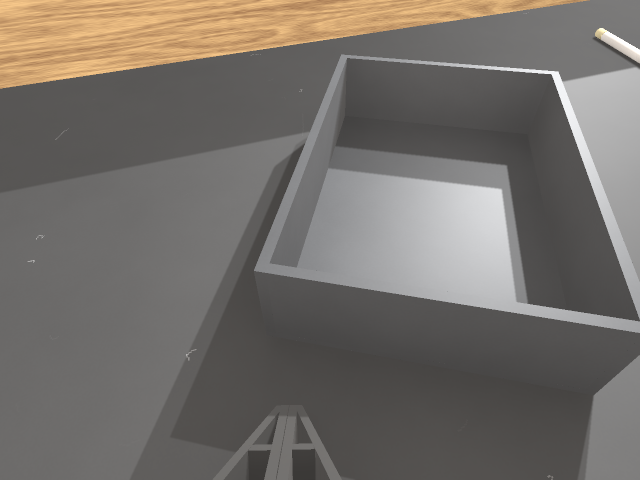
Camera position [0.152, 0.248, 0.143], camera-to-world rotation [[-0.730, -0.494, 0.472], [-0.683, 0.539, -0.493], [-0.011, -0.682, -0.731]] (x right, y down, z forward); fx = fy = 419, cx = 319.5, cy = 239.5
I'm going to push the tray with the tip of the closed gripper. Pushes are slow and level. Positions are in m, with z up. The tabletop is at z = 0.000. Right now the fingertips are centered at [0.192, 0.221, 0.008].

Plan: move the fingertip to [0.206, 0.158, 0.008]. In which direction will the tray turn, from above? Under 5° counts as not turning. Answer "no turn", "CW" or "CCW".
no turn

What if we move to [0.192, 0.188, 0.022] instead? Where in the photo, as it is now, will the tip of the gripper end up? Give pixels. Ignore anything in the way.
[359, 334]
